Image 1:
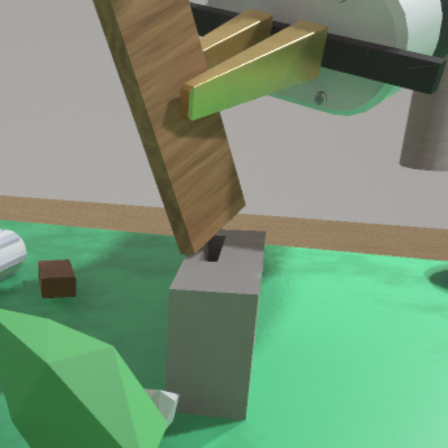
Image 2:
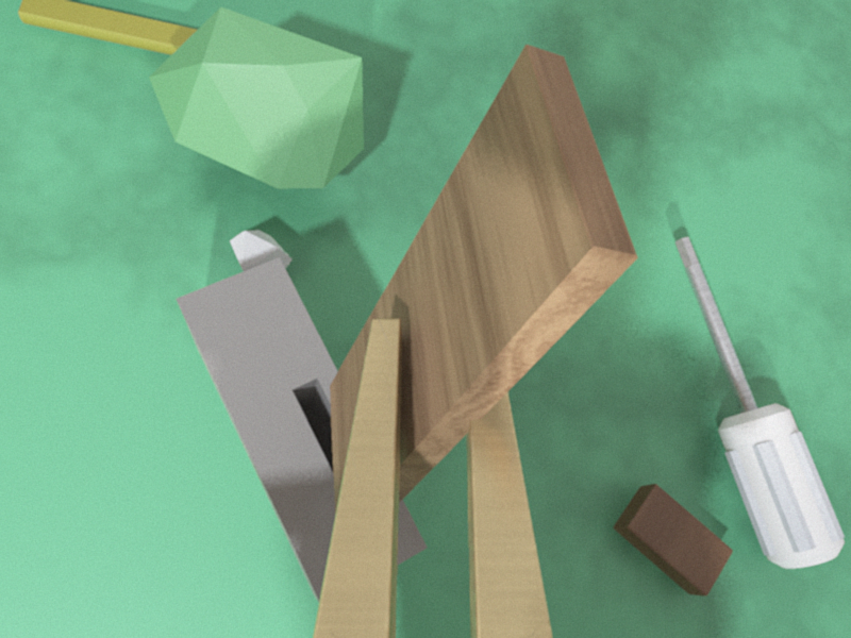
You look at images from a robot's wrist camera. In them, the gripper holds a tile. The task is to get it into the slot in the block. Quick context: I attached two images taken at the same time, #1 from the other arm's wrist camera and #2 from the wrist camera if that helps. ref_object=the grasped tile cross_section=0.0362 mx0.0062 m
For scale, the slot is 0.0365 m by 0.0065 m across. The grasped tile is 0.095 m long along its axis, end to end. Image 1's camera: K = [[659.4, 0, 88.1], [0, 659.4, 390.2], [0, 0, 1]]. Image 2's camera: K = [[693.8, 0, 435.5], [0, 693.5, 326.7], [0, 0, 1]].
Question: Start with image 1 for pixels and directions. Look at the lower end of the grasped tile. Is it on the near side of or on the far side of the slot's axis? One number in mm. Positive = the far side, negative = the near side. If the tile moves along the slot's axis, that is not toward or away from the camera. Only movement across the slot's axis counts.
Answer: +2
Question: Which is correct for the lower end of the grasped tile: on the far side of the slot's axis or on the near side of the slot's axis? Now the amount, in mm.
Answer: far side, 2 mm
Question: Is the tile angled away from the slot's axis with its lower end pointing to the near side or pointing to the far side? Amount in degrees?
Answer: far side, 9°
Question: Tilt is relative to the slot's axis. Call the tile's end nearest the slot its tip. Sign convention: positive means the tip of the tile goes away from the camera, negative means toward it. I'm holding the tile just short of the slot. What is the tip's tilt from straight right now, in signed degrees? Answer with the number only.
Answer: 9
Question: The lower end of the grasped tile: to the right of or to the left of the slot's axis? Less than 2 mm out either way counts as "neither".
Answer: neither
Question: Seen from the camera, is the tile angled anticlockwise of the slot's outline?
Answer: No
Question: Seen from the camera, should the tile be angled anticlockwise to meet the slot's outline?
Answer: Yes
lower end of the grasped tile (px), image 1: (214, 229)
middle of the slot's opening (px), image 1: (213, 247)
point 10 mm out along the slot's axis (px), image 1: (215, 219)
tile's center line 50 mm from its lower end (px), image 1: (170, 89)
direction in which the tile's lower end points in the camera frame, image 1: [0.38, 0.79, 0.49]
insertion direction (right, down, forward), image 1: [0.02, 0.89, 0.46]
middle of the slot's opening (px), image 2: (339, 453)
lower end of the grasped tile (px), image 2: (346, 458)
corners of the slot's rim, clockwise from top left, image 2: (291, 389), (317, 378), (387, 518), (362, 532)
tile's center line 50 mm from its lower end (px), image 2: (433, 336)
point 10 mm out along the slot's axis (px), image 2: (342, 447)
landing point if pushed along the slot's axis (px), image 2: (343, 461)
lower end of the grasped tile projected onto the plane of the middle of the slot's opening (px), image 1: (213, 246)
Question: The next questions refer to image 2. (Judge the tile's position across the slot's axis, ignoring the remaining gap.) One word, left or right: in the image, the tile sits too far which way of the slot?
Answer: right
